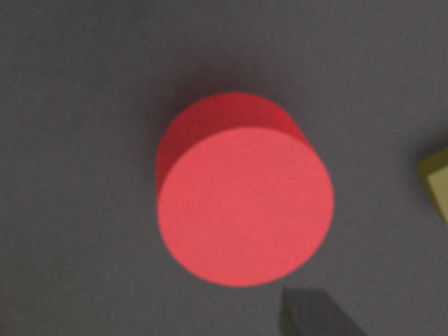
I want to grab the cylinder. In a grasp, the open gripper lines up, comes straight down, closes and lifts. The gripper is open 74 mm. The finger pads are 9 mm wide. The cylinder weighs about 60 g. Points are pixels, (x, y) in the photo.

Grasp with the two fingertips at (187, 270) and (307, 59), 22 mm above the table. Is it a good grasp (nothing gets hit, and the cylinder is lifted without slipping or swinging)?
Yes
